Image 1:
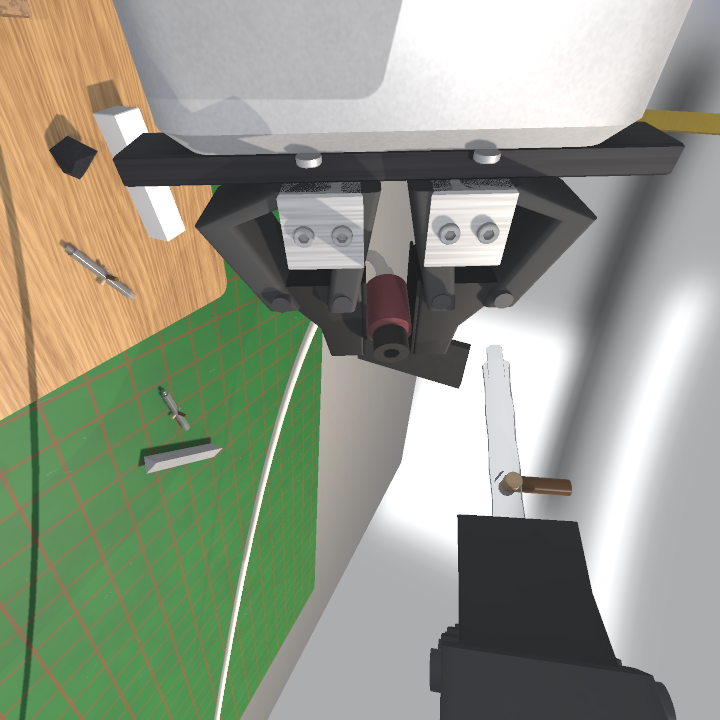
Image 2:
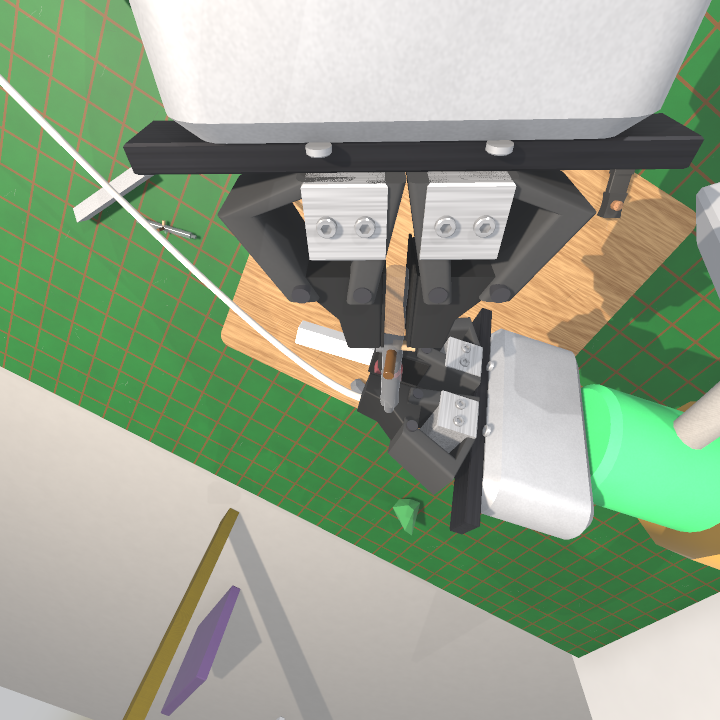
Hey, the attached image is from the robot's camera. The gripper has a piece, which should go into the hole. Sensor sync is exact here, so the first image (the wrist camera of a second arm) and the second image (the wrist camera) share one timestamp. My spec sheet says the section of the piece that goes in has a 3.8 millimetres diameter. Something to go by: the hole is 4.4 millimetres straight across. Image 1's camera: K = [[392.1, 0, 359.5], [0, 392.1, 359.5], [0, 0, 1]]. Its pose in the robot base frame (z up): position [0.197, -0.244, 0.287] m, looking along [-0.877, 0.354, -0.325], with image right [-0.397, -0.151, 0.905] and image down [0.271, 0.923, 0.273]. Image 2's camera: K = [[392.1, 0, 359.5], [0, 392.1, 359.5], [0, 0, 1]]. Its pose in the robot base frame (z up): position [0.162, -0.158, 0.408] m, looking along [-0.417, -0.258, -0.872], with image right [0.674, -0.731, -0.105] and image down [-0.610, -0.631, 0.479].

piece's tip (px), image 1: x=494, y=348
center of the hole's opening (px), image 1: x=391, y=353
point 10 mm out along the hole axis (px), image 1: x=394, y=386
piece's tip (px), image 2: x=388, y=409
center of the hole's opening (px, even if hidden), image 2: x=389, y=357
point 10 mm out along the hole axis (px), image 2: x=390, y=343
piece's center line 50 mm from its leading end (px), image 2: x=395, y=306
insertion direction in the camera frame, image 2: [0.02, 0.58, 0.81]
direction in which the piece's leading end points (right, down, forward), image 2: [0.02, 0.69, 0.73]
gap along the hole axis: 0.003 m
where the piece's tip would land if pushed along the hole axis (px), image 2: x=388, y=412
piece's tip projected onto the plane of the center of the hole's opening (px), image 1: x=492, y=340

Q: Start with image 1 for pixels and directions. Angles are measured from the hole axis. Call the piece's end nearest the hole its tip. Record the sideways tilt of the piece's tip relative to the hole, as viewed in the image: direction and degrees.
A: Right, 7.6°
